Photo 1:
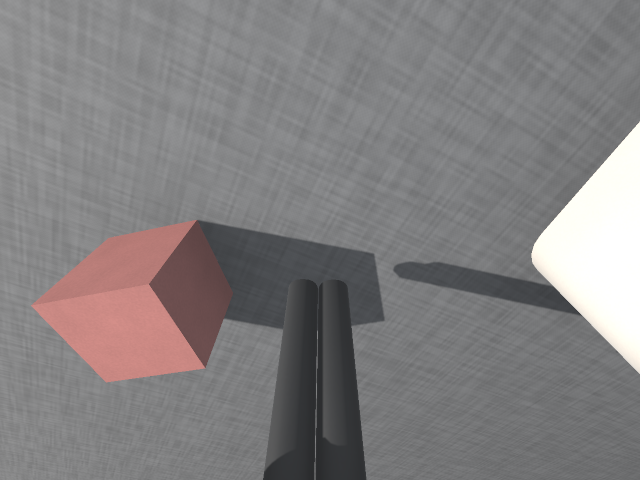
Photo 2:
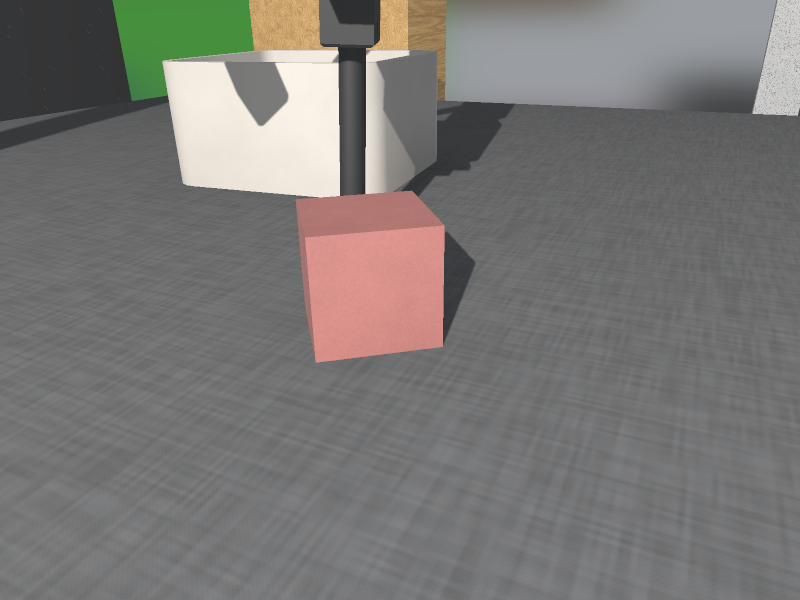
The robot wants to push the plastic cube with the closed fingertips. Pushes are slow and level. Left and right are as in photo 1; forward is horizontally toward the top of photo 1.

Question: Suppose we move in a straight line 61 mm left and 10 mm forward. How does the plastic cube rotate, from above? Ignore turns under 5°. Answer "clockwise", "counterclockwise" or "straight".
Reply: counterclockwise
